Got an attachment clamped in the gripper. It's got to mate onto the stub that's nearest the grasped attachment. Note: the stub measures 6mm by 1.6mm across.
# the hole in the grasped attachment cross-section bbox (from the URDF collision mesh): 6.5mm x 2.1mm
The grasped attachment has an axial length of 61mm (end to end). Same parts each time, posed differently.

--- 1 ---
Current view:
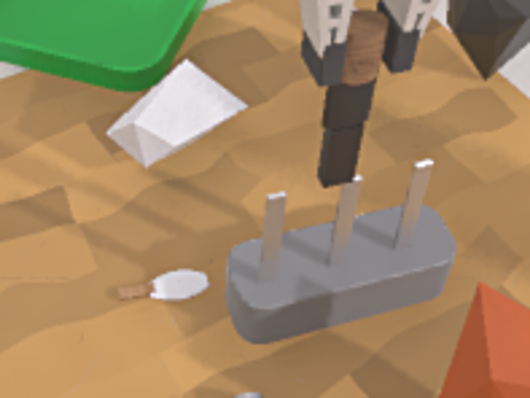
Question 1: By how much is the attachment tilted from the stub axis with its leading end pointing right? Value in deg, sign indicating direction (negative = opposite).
0

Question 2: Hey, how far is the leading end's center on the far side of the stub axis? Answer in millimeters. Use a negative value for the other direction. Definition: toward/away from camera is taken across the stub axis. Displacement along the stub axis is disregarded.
-2

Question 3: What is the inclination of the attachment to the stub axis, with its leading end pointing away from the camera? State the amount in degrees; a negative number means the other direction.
0

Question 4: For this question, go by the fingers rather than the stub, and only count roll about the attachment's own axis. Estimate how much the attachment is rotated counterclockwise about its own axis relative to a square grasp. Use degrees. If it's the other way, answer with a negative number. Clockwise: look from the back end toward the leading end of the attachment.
0

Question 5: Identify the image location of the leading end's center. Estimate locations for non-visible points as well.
[335, 178]

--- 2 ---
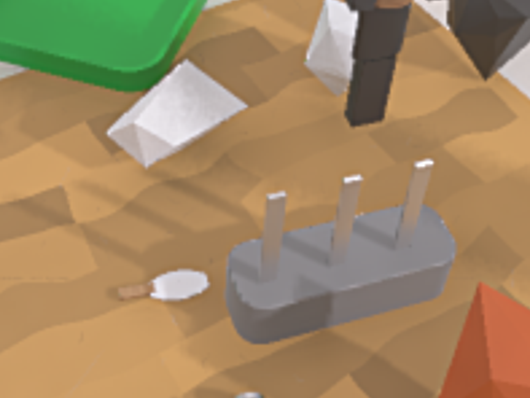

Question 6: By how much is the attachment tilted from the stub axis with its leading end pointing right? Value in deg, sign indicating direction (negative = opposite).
0

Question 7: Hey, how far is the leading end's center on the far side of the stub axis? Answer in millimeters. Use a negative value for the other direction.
0

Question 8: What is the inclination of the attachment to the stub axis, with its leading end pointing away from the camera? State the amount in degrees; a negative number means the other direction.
0

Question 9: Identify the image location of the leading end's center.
[363, 118]
